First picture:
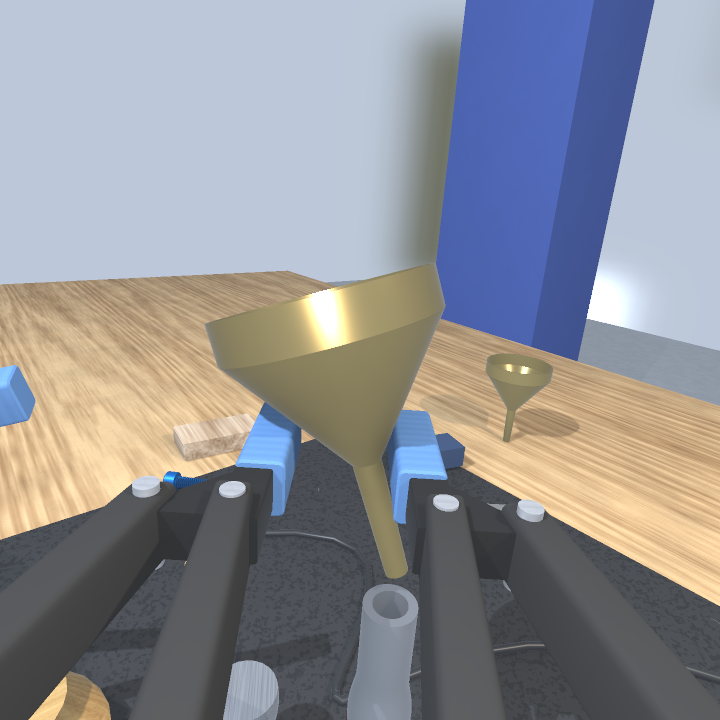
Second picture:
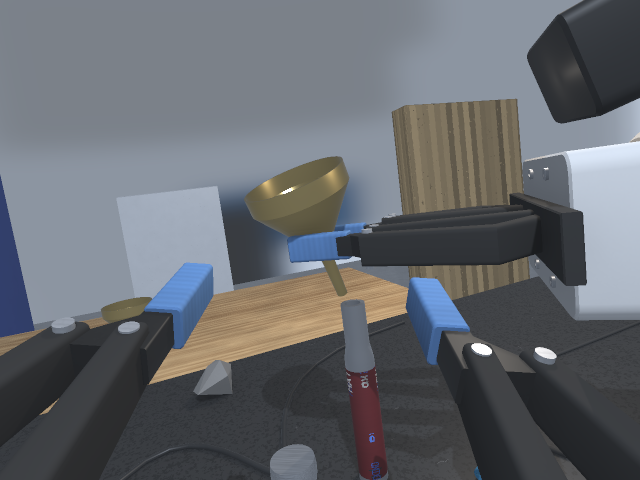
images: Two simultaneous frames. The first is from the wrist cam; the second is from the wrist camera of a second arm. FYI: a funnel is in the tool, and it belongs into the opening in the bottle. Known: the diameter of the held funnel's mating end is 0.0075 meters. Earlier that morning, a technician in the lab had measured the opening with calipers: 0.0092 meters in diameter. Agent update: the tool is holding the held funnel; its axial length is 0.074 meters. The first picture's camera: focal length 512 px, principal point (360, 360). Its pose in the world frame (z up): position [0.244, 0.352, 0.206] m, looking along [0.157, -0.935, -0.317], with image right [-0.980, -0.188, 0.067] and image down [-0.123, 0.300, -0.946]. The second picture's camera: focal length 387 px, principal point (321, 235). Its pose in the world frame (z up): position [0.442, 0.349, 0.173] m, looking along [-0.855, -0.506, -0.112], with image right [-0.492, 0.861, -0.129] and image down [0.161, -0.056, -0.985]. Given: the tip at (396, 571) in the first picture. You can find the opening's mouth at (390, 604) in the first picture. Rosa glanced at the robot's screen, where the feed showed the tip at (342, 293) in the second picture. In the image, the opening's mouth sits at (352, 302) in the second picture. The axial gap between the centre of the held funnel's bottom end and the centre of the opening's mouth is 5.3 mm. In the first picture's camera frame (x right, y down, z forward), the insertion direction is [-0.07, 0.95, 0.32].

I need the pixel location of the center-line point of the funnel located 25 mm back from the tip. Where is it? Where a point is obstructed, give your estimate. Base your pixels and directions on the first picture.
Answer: (372, 482)
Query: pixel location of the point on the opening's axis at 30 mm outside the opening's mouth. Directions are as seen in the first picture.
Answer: (401, 501)
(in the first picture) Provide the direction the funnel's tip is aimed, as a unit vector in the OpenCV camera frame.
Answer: [0.25, 0.95, 0.16]
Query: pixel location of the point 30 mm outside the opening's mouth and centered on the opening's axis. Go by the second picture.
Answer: (346, 251)
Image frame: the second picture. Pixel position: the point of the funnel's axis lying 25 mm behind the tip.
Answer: (326, 257)
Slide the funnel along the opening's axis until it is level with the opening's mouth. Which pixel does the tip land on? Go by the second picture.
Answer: (343, 302)
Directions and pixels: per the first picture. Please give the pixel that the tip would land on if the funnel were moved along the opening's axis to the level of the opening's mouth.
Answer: (394, 587)
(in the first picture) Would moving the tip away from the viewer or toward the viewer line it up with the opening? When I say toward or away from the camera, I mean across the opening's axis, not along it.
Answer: Toward
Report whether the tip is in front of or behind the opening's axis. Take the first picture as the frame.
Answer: Behind
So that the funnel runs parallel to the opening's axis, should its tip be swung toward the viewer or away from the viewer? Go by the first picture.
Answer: Away
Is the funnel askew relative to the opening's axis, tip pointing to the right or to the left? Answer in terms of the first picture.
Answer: Right
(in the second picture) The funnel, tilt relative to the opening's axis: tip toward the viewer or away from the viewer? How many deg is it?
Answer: 15° away
